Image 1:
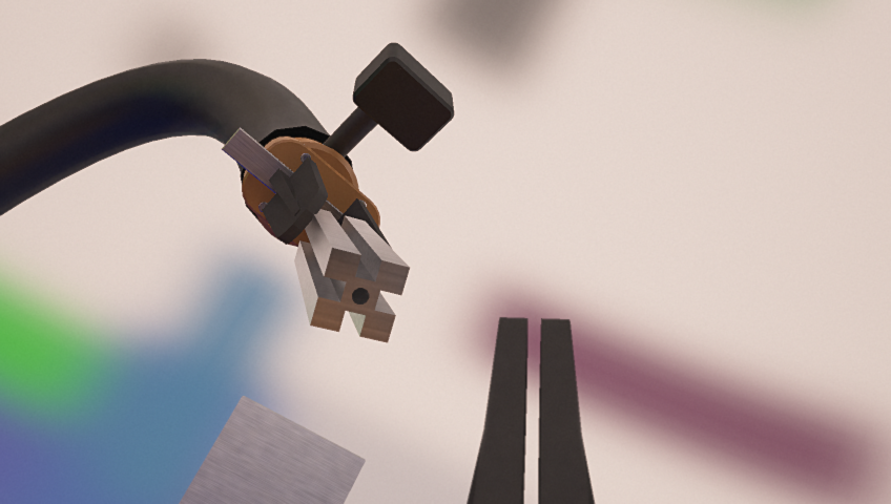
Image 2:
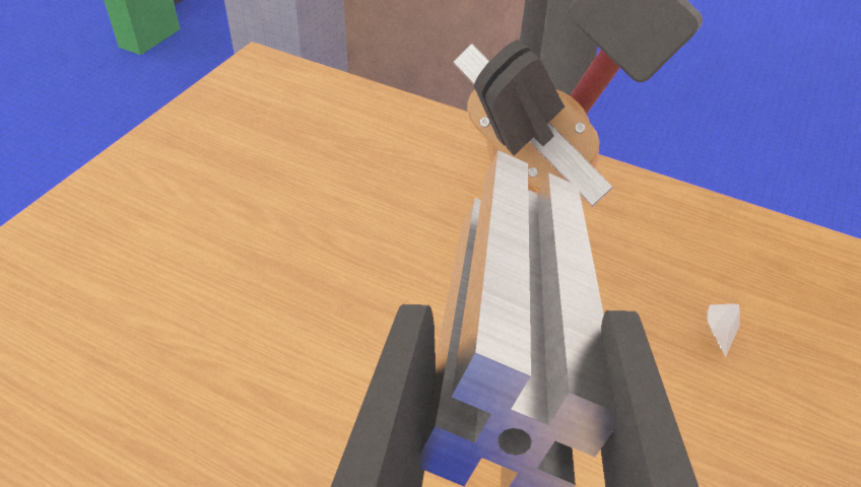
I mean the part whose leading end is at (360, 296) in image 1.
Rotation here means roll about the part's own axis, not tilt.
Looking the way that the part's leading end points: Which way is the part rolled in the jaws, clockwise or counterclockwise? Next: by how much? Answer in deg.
Clockwise, 25°
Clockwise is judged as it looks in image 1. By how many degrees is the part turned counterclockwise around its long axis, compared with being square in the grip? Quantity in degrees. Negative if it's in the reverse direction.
25
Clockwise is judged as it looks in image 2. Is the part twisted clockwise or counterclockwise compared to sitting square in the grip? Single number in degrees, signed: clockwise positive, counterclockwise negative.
25
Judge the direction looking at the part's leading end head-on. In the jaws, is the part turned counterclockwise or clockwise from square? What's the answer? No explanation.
Counterclockwise
